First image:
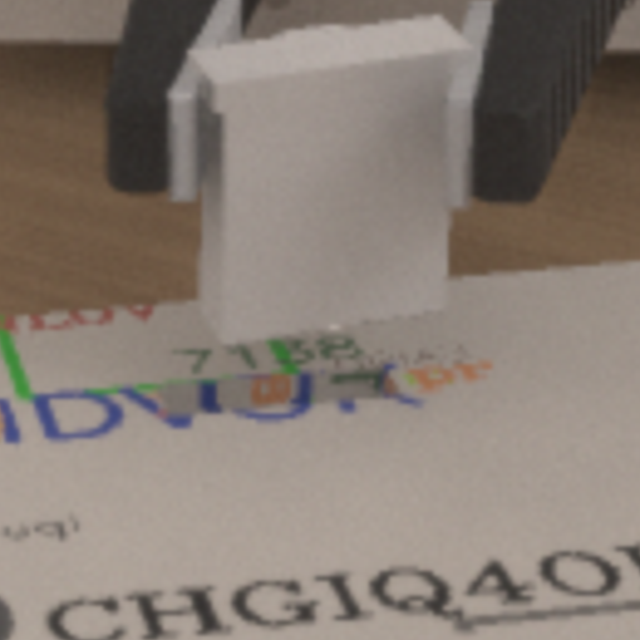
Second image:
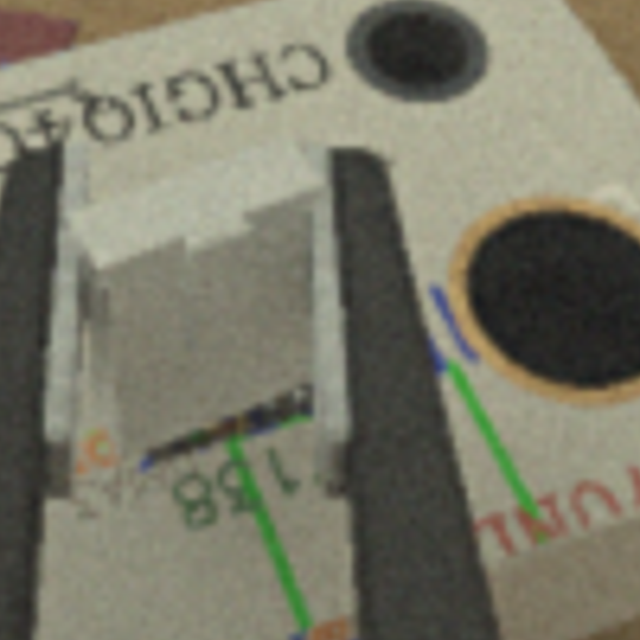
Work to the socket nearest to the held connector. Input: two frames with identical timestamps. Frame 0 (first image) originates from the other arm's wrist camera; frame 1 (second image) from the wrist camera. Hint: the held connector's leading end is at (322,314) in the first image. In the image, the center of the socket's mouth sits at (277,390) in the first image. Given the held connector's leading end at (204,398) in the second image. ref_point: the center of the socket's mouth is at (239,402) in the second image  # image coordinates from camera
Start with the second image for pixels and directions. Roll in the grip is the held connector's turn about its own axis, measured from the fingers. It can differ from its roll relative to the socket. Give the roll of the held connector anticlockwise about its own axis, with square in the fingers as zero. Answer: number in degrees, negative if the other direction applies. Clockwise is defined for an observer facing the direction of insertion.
26

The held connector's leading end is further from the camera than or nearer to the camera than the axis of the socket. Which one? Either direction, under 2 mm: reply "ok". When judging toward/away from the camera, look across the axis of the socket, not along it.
Nearer

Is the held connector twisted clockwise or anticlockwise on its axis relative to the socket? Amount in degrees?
6° anticlockwise

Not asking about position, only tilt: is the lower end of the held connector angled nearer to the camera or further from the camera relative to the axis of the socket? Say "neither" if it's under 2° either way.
Nearer

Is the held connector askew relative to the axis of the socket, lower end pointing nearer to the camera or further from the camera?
Nearer
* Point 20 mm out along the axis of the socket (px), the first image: (277,104)
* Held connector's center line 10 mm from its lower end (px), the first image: (325,180)
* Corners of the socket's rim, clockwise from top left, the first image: (154,386), (382,365), (403,395), (168,417)
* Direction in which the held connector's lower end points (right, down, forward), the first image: [0.05, 0.84, 0.54]
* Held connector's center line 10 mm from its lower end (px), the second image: (200,298)
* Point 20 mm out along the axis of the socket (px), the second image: (243,230)
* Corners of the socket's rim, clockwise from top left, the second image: (129,404), (321,342), (349,400), (151,466)
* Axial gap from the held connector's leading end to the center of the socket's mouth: 4.6 mm
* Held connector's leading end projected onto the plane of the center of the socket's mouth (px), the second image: (204,434)
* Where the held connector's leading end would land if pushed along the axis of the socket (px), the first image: (321,376)

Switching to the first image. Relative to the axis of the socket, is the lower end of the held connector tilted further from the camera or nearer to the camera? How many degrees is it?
7° further

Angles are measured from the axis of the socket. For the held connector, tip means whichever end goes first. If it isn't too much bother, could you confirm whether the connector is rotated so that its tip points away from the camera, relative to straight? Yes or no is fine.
Yes
